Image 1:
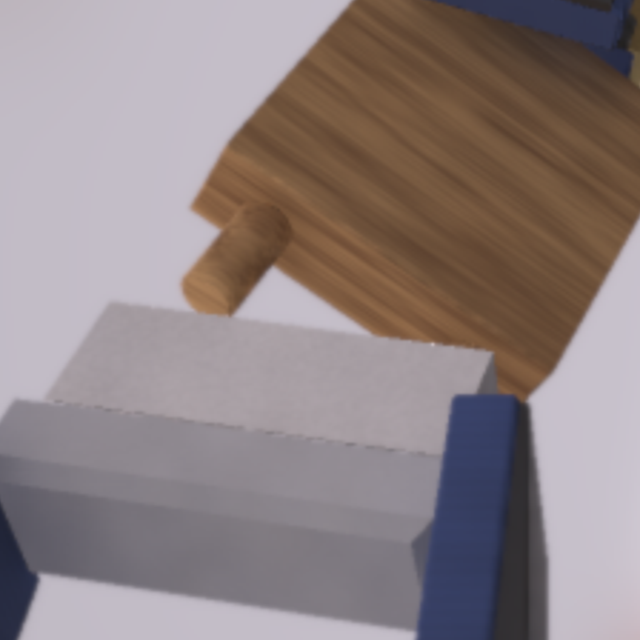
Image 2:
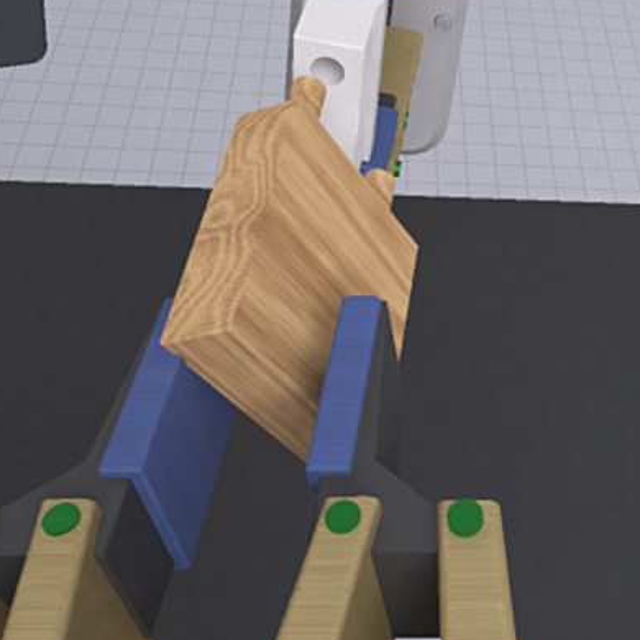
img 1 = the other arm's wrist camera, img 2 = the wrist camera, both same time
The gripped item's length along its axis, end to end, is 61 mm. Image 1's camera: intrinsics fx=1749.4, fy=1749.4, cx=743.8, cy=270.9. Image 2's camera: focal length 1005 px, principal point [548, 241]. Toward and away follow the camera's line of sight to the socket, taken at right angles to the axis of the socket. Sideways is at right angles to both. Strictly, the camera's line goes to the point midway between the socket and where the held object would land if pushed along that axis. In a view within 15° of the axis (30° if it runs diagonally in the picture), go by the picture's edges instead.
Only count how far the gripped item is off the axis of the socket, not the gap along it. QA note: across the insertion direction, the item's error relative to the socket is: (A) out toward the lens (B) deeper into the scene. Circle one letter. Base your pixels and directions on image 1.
B
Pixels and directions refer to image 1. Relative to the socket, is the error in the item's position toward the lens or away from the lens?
Away from the lens
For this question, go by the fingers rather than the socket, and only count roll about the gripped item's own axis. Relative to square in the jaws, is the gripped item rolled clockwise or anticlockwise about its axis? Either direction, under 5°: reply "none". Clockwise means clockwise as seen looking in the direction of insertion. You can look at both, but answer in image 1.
Anticlockwise
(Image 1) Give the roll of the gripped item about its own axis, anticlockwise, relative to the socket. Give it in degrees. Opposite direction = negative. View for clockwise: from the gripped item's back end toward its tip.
34
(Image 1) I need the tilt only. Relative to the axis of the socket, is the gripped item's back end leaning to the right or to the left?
Right
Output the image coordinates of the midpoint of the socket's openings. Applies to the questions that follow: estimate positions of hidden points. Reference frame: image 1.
[311, 370]
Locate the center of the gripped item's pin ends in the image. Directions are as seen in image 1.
[313, 372]
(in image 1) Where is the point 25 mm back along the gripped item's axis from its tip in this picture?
[416, 225]
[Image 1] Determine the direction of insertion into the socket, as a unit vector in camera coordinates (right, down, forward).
[-0.18, 0.65, -0.74]
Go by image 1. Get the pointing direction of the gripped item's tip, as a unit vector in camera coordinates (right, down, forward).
[-0.29, 0.63, -0.72]
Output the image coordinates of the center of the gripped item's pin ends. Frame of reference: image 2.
[346, 134]
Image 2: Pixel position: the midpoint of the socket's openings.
[324, 125]
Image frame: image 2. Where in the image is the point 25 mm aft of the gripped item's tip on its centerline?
[322, 232]
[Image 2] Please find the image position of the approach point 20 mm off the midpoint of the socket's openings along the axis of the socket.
[304, 191]
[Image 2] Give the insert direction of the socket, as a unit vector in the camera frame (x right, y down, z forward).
[0.03, -0.69, 0.72]
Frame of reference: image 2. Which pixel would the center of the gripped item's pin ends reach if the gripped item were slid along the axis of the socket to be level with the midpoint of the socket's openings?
[350, 120]
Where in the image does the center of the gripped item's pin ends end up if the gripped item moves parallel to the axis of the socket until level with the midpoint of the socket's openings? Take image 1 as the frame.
[296, 403]
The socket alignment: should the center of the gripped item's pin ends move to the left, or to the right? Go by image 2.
Left
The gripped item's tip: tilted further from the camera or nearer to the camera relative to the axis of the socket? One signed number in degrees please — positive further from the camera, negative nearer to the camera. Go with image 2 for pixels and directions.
-6
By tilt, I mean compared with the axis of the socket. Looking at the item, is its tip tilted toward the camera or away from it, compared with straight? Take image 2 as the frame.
toward
